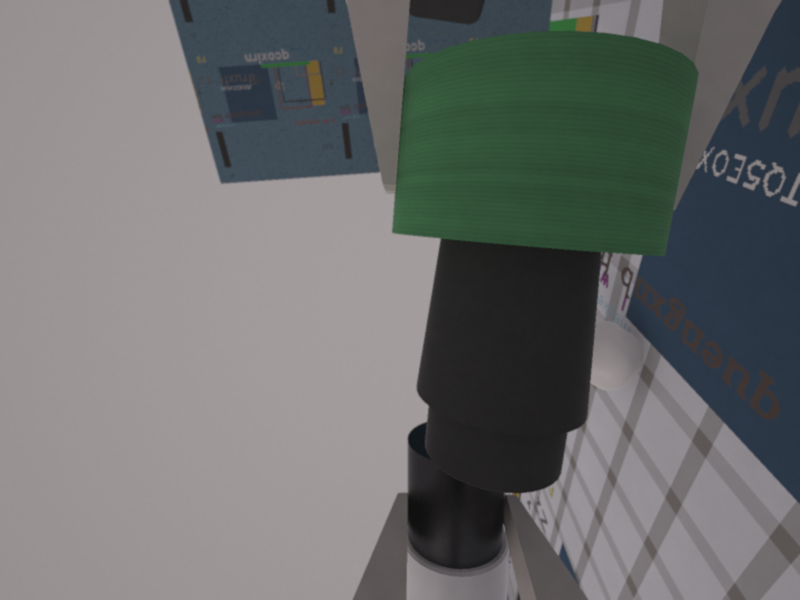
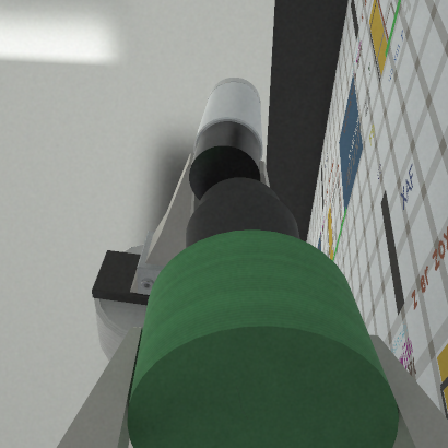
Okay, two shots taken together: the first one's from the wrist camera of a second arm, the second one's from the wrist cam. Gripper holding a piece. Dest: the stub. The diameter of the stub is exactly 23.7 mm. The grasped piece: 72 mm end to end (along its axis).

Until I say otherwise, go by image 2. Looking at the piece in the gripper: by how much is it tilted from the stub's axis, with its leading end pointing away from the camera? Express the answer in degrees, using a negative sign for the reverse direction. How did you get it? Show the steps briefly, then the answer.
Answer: Leading end at (239, 215)
50 mm back along its center line: (251, 334)
If it were straight, that would be at (234, 327)
The difference has a component of 5.8 px away from the camera
At about 3.49 px/mm, that's 5.8 / 3.49 = 1.7 mm
Its back end leans asin(1.7 / 50) = 2° that way, so its leading end points toward the camera
=> -2

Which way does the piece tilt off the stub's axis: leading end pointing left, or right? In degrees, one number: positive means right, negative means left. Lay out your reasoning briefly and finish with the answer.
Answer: Leading end at (239, 215)
50 mm back along its center line: (251, 334)
If it were straight, that would be at (234, 327)
The difference has a component of 18.0 px right
At about 4.41 px/mm, that's 18.0 / 4.41 = 4.1 mm
Its back end leans asin(4.1 / 50) = 5° that way, so its leading end points left
=> -5

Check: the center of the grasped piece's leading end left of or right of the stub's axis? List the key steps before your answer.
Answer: Leading end at (239, 215), stub at (224, 178)
Gap along the axis ≈ 2.8 mm
Pushed straight on, it lands at (239, 210)
Its miss has a component of 18.0 px right
Scale that way ≈ 3.0 px/mm
Offset = 18.0 / 3.0 = 6.0 mm
=> right

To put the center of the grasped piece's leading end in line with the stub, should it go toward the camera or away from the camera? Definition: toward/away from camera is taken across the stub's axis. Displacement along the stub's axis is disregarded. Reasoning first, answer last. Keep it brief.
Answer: Image 2: leading end at (239, 215), stub at (224, 178)
Image 1: leading end at (490, 452), stub at (456, 439)
Let g be the gap along the axis, d the offset away from image 2's camera, and s the offset to the right in image 2
s ≈ 6.0 mm
In image 2 it looks 11.2 mm out along the axis: 0.44 g + 0.9 d - 0.04 s = 11.2
In image 1 it looks -2.2 mm out along the axis: 0.9 g - 0.44 d + 0.06 s = -2.2
Solving: g = 2.7 mm, d = 11.4 mm
=> toward
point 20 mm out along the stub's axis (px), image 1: (457, 359)
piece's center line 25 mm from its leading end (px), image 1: (505, 339)
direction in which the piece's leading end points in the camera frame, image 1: [-0.08, 0.98, 0.17]
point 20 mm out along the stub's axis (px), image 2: (220, 209)
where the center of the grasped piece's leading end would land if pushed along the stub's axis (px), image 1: (490, 464)
